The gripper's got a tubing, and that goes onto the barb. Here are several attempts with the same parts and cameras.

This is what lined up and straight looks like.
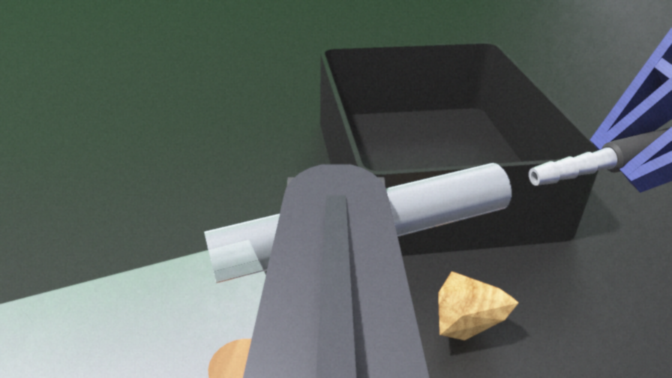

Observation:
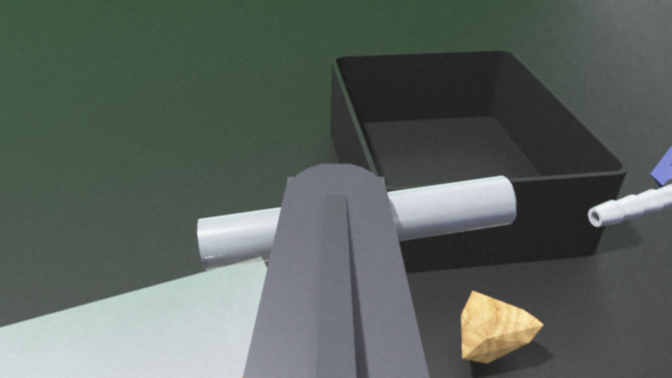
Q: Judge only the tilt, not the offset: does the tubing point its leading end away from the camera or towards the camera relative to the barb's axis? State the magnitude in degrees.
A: towards, 8 deg

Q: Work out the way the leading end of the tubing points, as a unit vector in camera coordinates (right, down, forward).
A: [0.99, -0.14, 0.09]

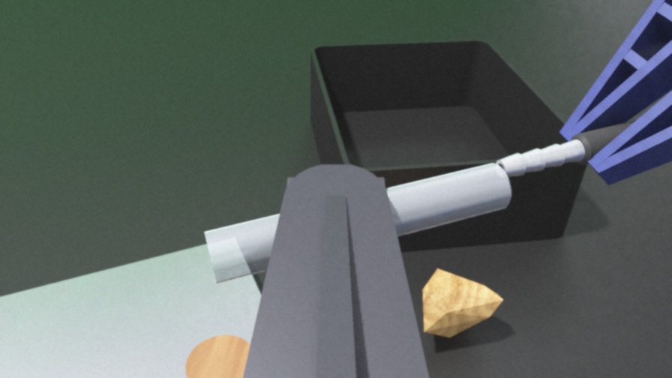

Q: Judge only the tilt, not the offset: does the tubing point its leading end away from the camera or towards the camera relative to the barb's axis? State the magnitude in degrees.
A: 0 deg

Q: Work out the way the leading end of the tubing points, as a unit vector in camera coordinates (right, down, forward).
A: [0.95, -0.22, 0.24]
